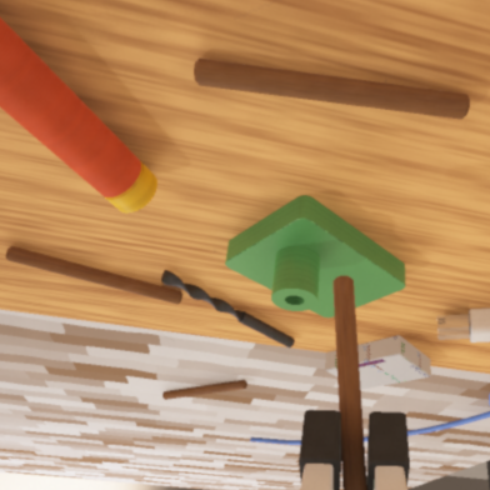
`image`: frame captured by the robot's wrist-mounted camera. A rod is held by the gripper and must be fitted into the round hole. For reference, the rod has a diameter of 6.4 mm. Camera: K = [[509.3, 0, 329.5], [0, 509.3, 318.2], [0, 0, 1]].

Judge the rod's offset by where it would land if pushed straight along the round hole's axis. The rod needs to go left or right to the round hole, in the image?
Left

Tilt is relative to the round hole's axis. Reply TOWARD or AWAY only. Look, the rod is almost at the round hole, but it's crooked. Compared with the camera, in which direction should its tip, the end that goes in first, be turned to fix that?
AWAY

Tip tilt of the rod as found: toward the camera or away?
As found, the tip is tilted 5° toward the camera.

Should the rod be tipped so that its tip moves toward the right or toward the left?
Its tip should move toward the right.

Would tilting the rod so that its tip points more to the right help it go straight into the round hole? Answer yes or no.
yes

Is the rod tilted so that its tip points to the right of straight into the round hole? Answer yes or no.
no

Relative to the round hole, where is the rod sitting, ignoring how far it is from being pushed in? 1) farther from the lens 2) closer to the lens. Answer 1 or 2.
2

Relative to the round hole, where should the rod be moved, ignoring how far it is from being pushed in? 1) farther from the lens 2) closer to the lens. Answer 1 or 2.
1

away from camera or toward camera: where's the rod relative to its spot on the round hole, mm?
toward camera, 27 mm
